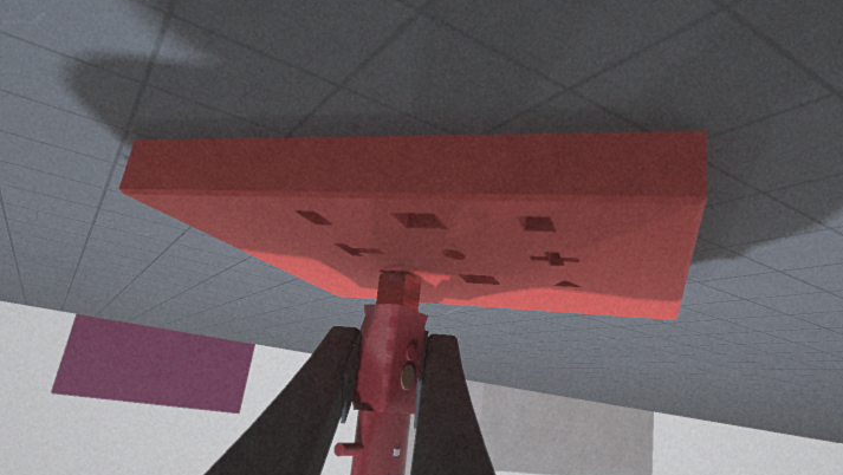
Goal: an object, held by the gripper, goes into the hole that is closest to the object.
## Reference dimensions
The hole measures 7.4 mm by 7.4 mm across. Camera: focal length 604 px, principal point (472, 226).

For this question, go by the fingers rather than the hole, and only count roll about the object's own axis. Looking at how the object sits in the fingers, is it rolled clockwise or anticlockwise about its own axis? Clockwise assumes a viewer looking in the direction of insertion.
anticlockwise
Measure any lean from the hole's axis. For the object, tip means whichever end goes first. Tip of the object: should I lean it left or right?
Right.
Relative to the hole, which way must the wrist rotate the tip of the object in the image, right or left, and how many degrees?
Right, 3 degrees
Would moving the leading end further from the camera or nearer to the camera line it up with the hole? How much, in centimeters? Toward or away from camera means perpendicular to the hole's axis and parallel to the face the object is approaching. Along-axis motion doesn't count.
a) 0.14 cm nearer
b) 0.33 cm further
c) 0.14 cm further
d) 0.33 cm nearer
b
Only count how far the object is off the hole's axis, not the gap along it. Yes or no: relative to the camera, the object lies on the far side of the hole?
No
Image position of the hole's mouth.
(398, 275)
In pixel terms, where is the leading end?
(400, 276)
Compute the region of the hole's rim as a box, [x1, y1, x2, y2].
[377, 270, 418, 279]
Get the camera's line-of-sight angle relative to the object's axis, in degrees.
78 degrees
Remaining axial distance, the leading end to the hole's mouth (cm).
0.10 cm
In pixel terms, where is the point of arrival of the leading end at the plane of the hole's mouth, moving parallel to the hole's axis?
(401, 272)
